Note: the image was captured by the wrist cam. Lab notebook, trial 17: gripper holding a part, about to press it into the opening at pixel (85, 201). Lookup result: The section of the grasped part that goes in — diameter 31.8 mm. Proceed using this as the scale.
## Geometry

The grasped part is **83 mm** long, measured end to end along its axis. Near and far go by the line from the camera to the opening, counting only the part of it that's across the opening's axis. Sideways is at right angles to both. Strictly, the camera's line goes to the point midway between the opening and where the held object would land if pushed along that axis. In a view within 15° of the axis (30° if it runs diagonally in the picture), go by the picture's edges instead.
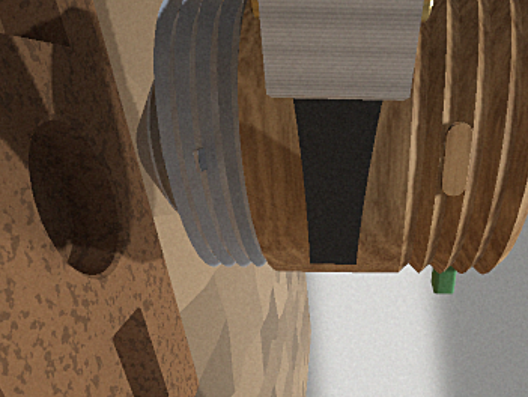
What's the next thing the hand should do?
Swing the part's rear end 3° toward the top of the picture and 7° to the far side, pivoting on its tip. Shift the part 9.9 mm toward the bottom of the picture and 14.7 mm to the near side. Then guide it straight in.
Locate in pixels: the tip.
(151, 149)
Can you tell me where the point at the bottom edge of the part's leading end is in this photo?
(156, 178)
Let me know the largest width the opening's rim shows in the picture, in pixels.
162 px
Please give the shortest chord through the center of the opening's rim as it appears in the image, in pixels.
78 px
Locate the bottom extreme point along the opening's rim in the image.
(105, 272)
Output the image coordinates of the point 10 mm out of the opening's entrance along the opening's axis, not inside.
(129, 197)
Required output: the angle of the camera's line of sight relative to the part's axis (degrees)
63°
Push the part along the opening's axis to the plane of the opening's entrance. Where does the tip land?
(103, 153)
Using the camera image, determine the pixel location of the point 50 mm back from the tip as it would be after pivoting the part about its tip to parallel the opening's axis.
(355, 131)
